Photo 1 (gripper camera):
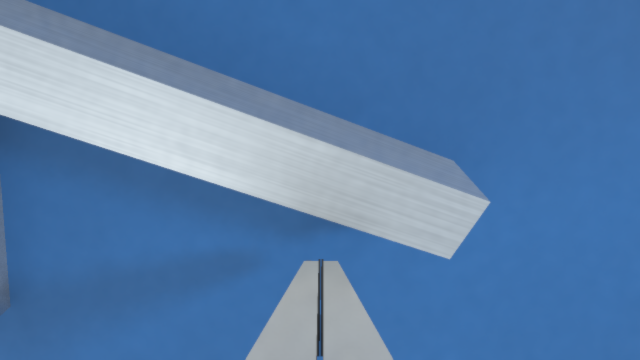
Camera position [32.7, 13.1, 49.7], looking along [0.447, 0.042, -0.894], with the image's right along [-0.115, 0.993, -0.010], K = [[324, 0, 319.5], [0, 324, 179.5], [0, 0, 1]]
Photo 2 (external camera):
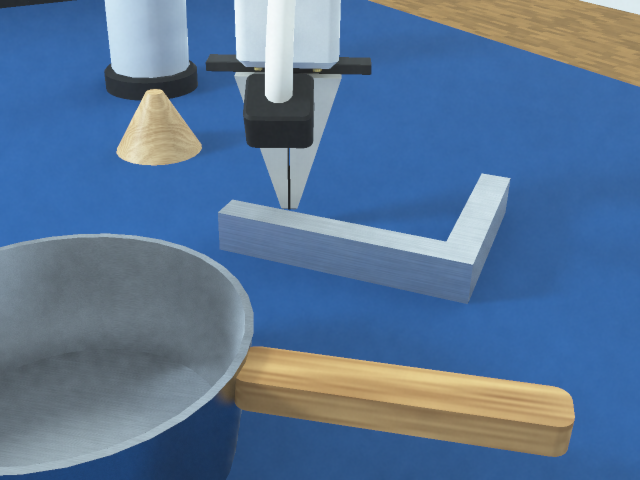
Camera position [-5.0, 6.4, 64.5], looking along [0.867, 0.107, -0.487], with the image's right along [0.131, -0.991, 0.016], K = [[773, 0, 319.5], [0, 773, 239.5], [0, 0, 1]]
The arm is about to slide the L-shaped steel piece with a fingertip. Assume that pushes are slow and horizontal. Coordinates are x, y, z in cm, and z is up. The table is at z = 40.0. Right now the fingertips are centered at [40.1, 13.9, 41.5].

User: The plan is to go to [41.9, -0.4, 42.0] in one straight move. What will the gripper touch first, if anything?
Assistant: The L-shaped steel piece
